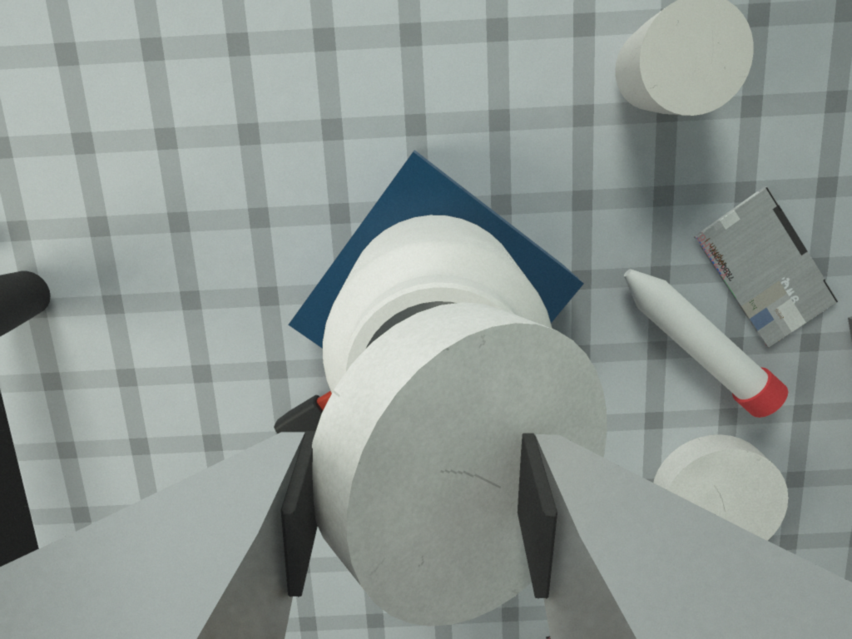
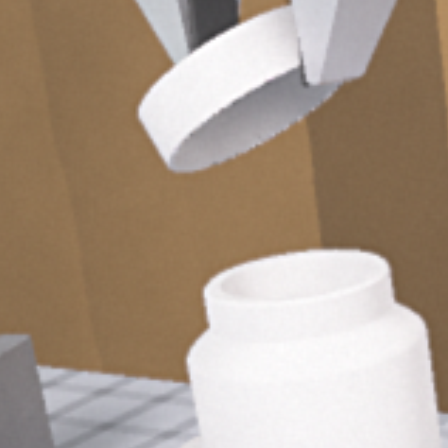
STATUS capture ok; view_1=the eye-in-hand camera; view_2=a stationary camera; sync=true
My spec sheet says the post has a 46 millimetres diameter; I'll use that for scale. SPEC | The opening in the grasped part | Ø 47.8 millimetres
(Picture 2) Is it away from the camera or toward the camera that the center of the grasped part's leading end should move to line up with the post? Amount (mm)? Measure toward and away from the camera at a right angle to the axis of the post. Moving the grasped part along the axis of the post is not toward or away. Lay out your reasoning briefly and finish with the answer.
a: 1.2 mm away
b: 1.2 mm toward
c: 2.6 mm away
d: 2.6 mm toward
Picture 2: leading end at (262, 114), post at (296, 275)
Picture 1: leading end at (444, 444), post at (440, 379)
Let g be the gap along the axis, d the offset away from picture 2's camera, and s the offset to the right in picture 2
s ≈ -2.0 mm
In picture 2 it looks 38.1 mm out along the axis: 0.97 g + 0.25 d = 38.1
In picture 1 it looks -0.1 mm across the axis (right is positive): 0.64 d - 0.77 s = -0.1
Solving: g = 39.9 mm, d = -2.6 mm
So: c
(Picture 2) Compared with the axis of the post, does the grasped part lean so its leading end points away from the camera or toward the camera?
toward
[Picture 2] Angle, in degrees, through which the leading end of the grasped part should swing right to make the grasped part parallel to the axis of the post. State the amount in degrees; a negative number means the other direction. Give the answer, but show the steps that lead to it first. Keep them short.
Leading end at (262, 114)
10 mm back along its center line: (240, 77)
If it were straight, that would be at (255, 71)
The difference has a component of 15.6 px left
At about 4.26 px/mm, that's 15.6 / 4.26 = 3.7 mm
Its rear end leans asin(3.7 / 10) = 22° that way, so its leading end points right
So: -22
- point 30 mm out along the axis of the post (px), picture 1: (444, 435)
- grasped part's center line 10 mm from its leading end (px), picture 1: (478, 469)
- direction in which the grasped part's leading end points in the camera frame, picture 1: [-0.54, -0.25, 0.80]
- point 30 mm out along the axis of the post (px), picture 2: (276, 153)
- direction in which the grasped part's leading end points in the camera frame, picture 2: [0.50, 0.86, 0.04]
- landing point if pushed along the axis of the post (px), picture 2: (288, 279)
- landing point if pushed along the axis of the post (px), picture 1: (438, 366)
